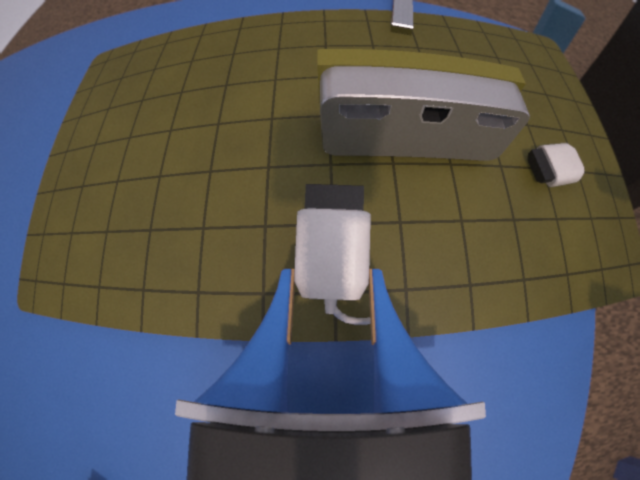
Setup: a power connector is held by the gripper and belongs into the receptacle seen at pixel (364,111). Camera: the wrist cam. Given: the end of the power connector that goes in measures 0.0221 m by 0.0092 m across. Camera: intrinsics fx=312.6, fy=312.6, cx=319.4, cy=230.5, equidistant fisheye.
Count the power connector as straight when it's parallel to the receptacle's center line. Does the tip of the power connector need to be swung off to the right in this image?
No.

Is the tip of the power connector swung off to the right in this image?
Yes.

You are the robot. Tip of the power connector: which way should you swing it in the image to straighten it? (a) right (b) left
b

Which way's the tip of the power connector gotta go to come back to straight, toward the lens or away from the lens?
Away

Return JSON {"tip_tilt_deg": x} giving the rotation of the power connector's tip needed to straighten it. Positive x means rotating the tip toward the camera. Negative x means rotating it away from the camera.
{"tip_tilt_deg": -12}

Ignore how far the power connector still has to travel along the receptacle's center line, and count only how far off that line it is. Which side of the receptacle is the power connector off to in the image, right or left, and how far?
Left, 14.0 mm

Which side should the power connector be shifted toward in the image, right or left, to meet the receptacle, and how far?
Right, 14.0 mm

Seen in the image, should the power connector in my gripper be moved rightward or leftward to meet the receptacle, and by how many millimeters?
Rightward, 14.0 mm

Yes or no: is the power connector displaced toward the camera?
Yes
